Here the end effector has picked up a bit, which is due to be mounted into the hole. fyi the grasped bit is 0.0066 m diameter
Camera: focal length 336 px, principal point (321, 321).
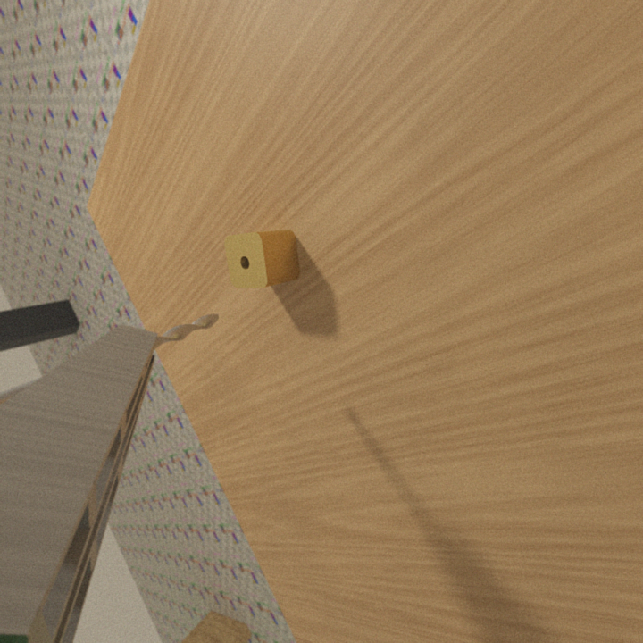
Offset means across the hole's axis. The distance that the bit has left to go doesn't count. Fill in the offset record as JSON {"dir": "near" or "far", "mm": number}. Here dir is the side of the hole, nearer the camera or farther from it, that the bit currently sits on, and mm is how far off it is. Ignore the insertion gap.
{"dir": "far", "mm": 6.6}
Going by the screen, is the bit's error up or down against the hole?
The error is down on the screen.
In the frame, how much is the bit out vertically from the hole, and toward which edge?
23.6 mm, toward the bottom edge
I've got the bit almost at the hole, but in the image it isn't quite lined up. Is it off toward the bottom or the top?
bottom
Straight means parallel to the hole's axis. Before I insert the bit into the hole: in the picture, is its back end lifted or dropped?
Dropped
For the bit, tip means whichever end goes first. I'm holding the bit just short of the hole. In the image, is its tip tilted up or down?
Up
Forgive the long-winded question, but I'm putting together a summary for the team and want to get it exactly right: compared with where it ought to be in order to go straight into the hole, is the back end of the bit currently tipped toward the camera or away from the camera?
Toward
